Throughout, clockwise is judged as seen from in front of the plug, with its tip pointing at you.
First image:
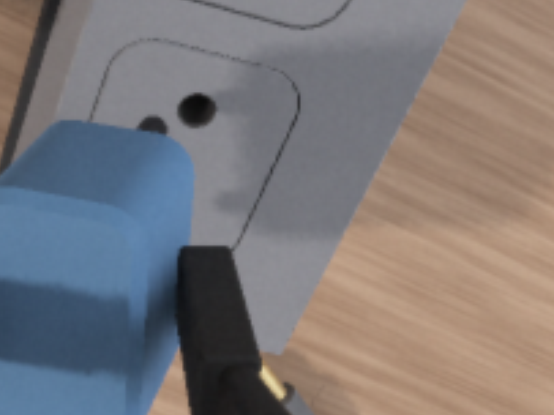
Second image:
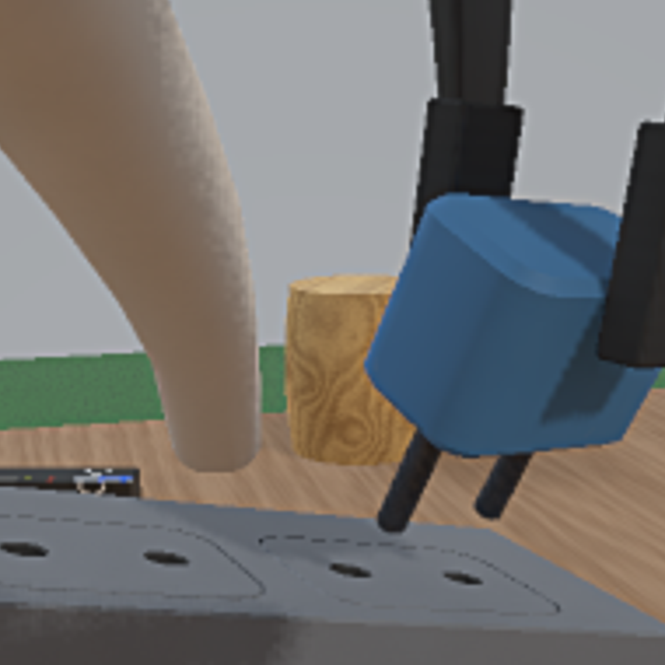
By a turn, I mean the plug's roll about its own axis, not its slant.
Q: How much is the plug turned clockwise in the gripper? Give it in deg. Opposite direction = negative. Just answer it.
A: -1
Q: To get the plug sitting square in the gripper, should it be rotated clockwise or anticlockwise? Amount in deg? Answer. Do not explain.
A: clockwise, 1 degree
